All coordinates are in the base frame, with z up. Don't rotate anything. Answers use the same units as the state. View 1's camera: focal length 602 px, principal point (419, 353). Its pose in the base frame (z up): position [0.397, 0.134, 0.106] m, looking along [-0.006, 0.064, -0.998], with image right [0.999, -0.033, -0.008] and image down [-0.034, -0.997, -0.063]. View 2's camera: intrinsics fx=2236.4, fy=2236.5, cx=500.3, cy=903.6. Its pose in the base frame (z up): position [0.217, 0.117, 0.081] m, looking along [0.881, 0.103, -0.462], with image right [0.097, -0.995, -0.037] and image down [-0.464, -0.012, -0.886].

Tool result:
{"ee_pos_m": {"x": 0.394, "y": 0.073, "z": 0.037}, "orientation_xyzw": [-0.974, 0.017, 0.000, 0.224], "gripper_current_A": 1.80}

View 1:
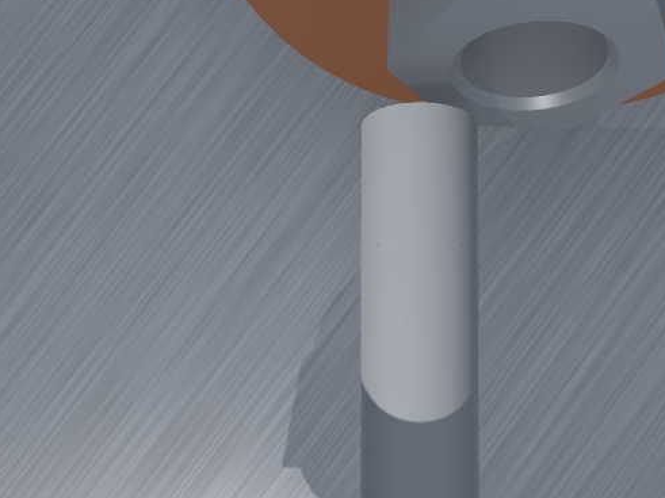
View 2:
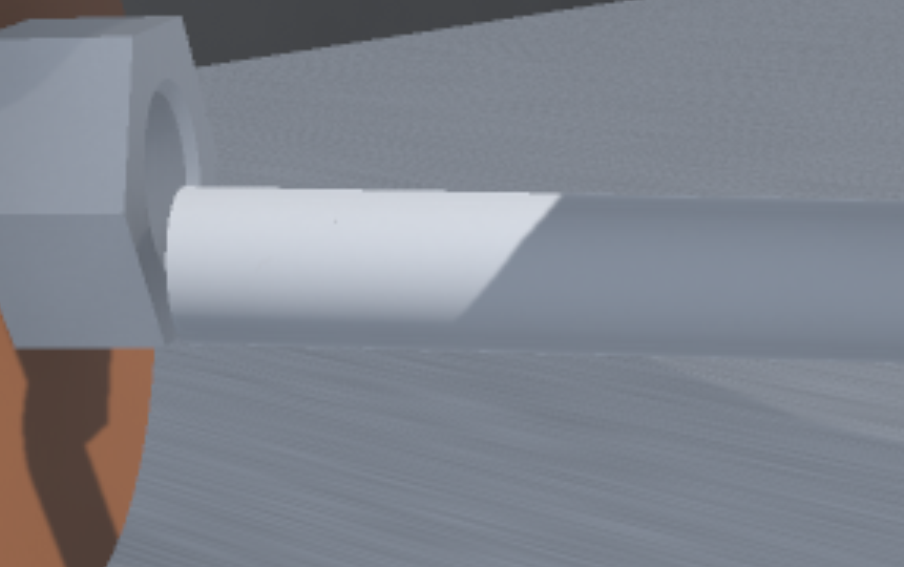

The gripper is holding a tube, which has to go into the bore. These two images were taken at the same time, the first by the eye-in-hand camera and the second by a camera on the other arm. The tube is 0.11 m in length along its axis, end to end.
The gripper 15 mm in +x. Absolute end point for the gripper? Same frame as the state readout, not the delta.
{"x": 0.409, "y": 0.073, "z": 0.037}
